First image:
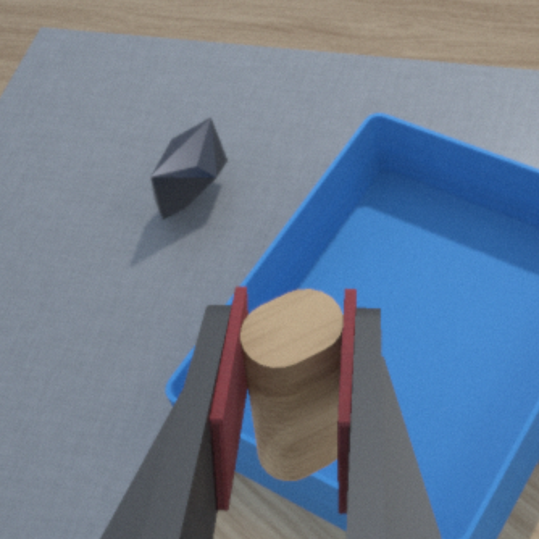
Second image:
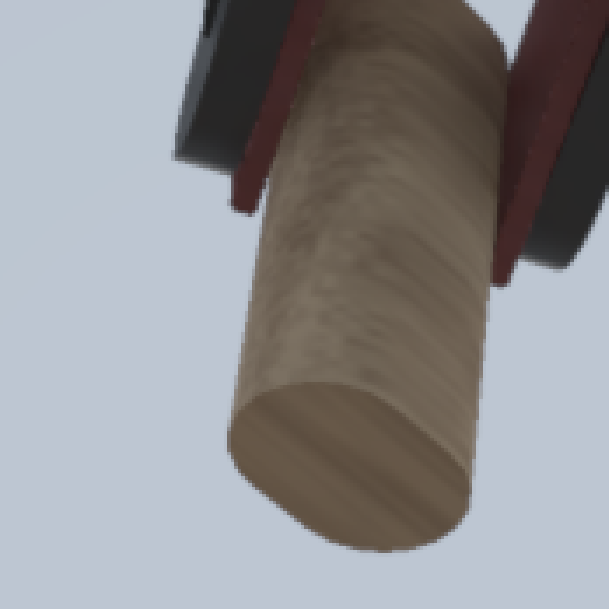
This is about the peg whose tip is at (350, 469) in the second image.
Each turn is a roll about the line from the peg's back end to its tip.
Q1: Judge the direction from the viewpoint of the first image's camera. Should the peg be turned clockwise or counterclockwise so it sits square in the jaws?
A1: clockwise

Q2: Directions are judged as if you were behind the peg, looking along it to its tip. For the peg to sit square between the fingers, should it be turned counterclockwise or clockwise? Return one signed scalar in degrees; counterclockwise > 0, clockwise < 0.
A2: -31

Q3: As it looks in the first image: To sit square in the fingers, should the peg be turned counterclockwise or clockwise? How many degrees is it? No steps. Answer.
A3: clockwise, 31 degrees

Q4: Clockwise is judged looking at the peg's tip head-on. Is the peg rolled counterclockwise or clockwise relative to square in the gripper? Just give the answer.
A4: clockwise
